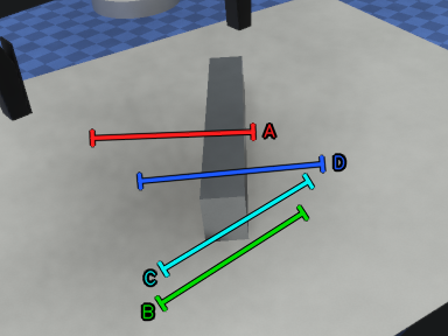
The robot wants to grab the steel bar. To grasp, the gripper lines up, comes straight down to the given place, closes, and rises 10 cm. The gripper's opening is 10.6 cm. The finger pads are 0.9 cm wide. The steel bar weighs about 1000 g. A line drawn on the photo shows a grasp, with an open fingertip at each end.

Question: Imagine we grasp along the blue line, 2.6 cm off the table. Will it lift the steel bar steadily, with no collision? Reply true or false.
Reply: false
